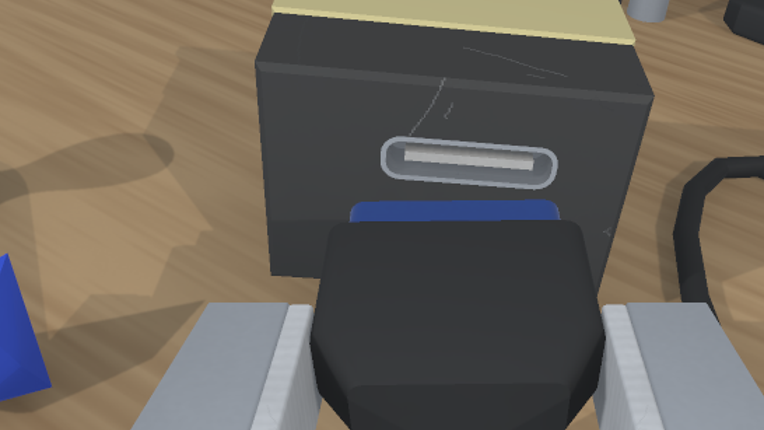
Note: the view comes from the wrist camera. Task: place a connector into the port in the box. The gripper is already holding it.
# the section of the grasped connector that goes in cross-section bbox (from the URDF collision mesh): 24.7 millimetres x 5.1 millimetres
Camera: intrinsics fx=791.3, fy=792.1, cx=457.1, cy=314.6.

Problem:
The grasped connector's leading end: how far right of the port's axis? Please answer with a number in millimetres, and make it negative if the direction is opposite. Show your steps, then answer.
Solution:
Leading end at (454,217), port at (469,163)
Gap along the axis ≈ 26.8 mm
Pushed straight in, it lands at (452,109)
Its miss has a component of 15.0 px left
Scale that way ≈ 6.73 px/mm
Offset = 15.0 / 6.73 = 2.2 mm
So: -2.2

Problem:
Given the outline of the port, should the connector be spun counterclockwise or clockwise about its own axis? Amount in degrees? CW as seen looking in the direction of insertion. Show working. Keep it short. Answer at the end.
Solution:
Across its leading end, its midline runs from (351,218) to (557,216)
Matched to the port, that would run from (350,209) to (556,224)
So it's rolled about 6° counterclockwise
So: clockwise, 6 degrees

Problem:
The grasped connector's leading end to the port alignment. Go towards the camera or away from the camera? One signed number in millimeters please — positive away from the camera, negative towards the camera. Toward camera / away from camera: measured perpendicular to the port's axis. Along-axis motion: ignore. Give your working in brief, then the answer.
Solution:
Leading end at (454,217), port at (469,163)
Gap along the axis ≈ 26.8 mm
Pushed straight in, it lands at (452,109)
Its miss has a component of 54.4 px towards the camera
Scale that way ≈ 6.0 px/mm
Offset = 54.4 / 6.0 = 9.1 mm
So: 9.1

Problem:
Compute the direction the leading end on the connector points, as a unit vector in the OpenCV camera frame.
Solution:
[-0.02, -0.67, 0.74]

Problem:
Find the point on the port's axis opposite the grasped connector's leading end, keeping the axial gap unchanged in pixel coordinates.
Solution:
(474,275)
